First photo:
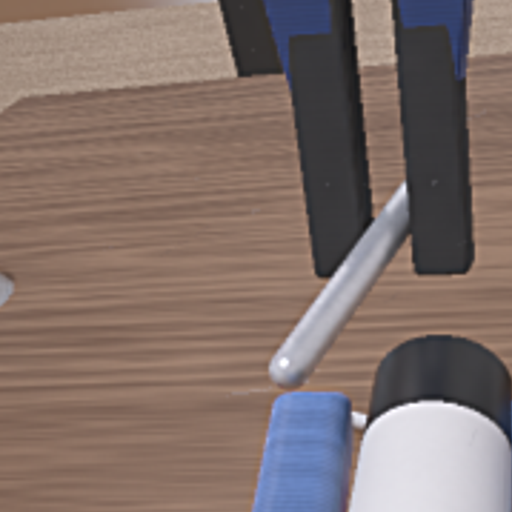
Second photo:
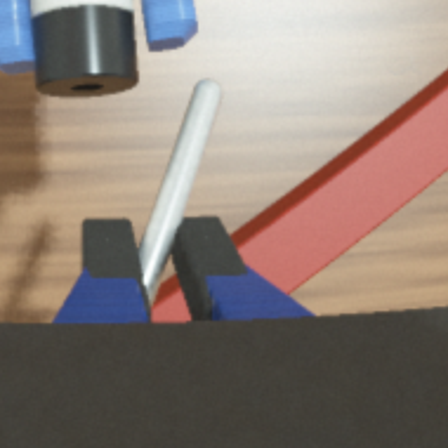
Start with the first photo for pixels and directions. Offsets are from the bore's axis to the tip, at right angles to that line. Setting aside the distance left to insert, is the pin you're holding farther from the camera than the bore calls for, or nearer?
Farther
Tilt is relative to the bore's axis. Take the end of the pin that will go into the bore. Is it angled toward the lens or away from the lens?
Away from the lens
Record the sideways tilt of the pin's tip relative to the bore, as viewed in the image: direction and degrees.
Left, 19°
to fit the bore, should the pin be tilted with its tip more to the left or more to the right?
right
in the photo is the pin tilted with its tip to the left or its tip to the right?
left
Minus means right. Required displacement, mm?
-18.0 mm
